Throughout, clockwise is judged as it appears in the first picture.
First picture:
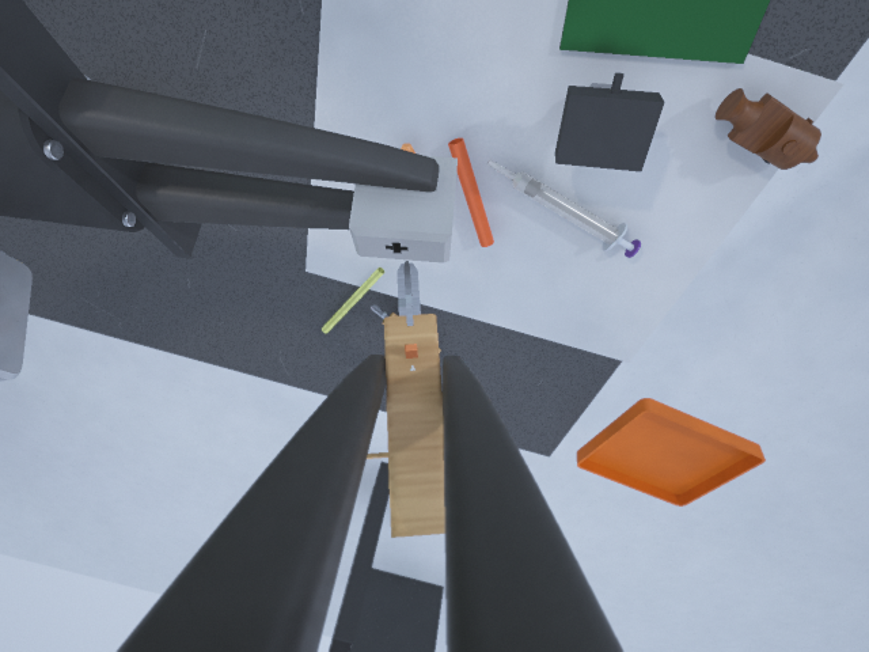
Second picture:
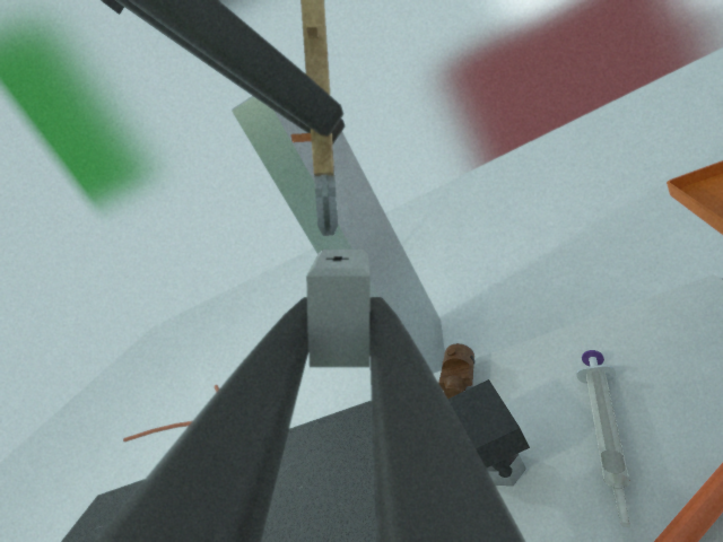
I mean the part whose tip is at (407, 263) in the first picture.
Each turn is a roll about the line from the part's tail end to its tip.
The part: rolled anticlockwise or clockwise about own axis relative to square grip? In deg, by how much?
0°
